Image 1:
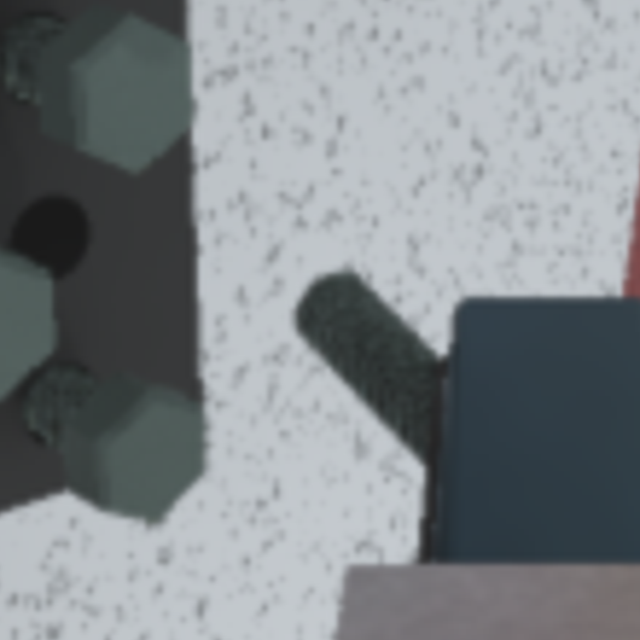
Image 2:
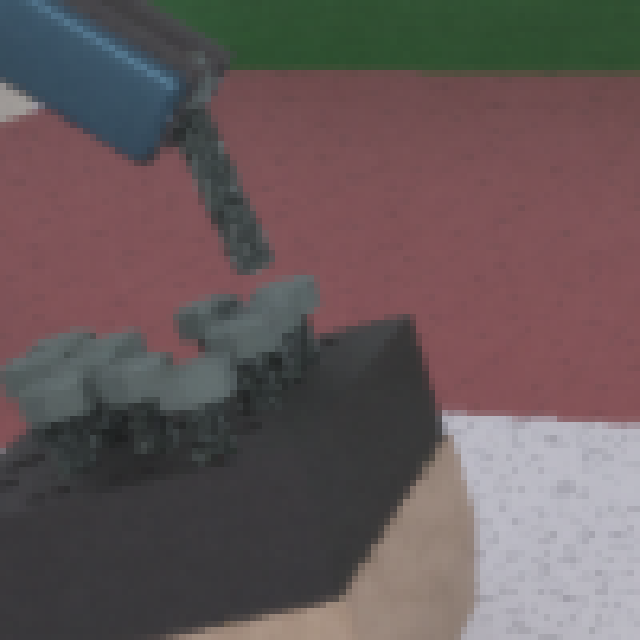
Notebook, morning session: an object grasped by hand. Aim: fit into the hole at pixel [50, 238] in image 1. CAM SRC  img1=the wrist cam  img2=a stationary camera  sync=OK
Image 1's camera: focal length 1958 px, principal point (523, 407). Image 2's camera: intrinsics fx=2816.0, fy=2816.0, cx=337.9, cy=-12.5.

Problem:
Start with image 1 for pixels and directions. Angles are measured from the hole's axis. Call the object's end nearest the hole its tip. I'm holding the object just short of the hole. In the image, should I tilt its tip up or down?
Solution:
Down
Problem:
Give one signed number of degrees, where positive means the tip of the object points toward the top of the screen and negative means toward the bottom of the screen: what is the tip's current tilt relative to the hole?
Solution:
17
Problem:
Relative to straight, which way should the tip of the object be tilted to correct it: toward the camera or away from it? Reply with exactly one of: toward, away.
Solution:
away
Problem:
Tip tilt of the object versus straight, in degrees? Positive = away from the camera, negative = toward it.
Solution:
-6°
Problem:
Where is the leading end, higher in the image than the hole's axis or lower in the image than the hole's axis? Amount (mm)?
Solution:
higher, 5.6 mm
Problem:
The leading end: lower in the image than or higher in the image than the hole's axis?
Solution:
higher
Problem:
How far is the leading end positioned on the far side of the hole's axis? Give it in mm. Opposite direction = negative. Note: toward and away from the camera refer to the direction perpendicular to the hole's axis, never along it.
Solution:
9.9
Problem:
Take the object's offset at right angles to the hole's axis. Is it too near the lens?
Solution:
No
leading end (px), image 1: (327, 303)
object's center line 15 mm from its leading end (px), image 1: (421, 400)
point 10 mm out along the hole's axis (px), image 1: (108, 267)
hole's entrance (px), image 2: (240, 430)
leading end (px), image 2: (256, 265)
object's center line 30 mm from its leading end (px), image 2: (189, 121)
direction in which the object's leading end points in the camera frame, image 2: [0.38, 0.87, 0.31]
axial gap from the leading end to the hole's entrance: 28.4 mm
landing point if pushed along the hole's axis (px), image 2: (298, 417)
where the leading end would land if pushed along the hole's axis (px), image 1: (148, 223)
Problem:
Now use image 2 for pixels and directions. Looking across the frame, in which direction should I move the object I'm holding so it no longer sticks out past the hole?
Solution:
To the left.
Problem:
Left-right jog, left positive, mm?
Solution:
10.6 mm
